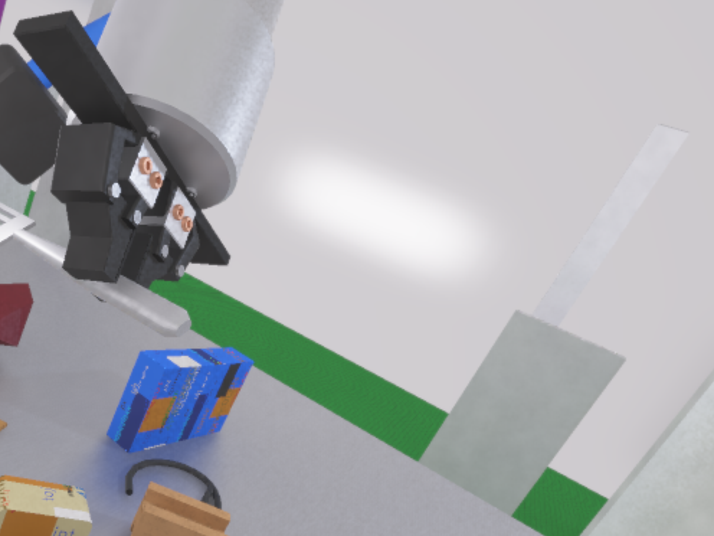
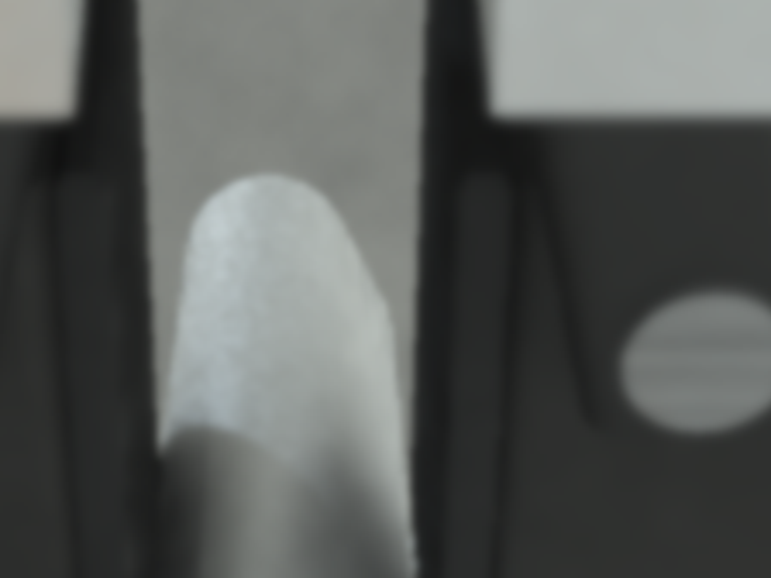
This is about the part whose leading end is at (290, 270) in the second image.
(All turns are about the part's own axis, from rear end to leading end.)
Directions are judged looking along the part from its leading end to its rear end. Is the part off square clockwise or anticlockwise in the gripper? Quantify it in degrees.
clockwise, 27°
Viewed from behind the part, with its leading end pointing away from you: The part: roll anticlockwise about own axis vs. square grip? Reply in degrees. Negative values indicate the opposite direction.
27
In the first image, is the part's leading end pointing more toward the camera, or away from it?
toward
